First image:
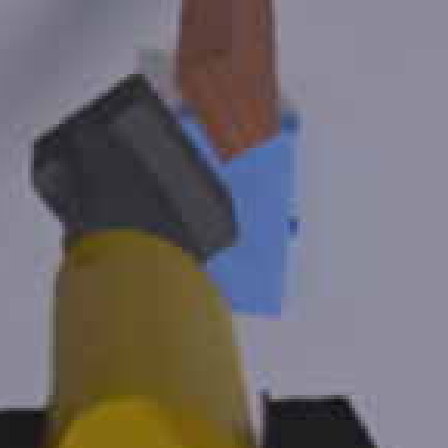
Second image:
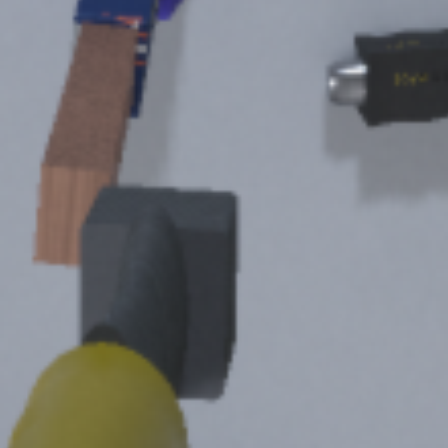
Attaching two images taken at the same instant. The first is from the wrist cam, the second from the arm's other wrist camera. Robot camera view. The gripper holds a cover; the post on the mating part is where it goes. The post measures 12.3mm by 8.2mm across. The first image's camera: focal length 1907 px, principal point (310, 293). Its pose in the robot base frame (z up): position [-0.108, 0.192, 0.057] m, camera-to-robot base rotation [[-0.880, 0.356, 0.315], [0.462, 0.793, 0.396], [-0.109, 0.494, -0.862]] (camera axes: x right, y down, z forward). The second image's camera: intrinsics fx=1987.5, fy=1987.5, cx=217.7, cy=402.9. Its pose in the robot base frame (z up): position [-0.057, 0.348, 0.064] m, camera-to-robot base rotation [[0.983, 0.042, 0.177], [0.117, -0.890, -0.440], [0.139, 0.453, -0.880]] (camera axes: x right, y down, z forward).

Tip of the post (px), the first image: (227, 108)
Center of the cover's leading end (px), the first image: (133, 171)
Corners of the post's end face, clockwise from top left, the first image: (173, 81), (232, 51), (279, 135), (221, 164)
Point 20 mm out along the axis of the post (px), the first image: (225, 169)
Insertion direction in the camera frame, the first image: [-0.03, -0.43, 0.90]
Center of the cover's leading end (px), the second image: (168, 269)
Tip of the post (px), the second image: (71, 218)
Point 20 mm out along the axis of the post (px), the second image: (56, 283)
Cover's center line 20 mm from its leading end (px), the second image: (143, 340)
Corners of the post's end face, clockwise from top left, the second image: (41, 165), (111, 173), (101, 270), (33, 262)
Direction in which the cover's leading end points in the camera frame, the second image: [0.11, -0.43, 0.90]
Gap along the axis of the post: 9.3 mm
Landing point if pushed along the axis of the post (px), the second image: (171, 240)
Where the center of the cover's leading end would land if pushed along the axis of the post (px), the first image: (137, 143)
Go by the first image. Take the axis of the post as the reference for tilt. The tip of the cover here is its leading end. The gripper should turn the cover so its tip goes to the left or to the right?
So the tip goes to the right.
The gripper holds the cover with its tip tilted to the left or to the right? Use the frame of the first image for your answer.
The tip is tilted to the left.
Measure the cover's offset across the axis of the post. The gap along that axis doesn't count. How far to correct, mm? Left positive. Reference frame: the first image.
-10.7 mm
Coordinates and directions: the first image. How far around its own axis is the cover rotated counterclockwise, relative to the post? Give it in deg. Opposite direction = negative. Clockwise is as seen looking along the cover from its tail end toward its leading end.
+5
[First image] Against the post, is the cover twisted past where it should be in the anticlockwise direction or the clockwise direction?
anticlockwise
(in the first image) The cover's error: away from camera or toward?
Away from the camera.
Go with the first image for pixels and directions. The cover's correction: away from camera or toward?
Toward the camera.
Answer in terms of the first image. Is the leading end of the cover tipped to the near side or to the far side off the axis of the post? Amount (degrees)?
3° to the far side
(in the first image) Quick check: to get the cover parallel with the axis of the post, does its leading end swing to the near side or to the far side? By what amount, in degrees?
3° to the near side
